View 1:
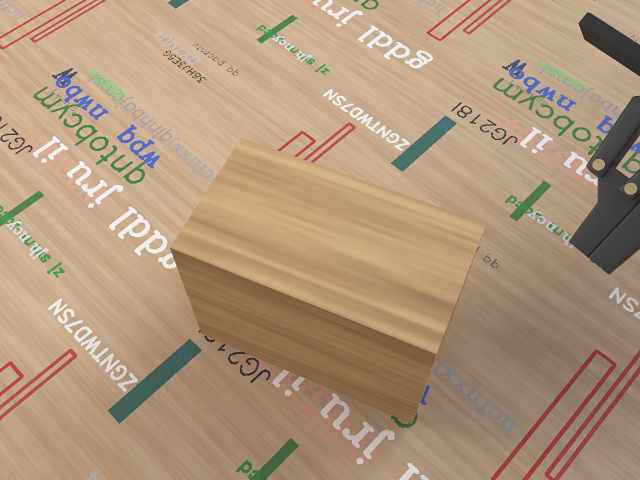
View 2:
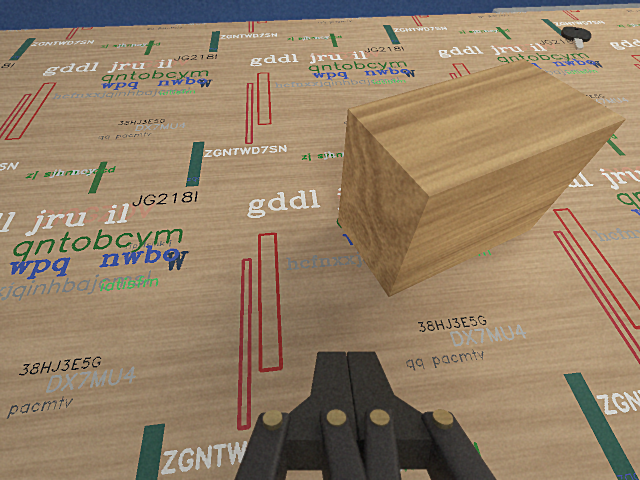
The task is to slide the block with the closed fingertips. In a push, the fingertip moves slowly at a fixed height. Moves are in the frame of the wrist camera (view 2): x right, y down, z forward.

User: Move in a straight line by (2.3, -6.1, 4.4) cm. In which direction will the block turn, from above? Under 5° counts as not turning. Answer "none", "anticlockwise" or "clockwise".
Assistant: clockwise

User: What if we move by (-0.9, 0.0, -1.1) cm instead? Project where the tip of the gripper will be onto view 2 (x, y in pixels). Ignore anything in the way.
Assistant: (318, 377)

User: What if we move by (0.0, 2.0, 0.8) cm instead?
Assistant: (344, 413)
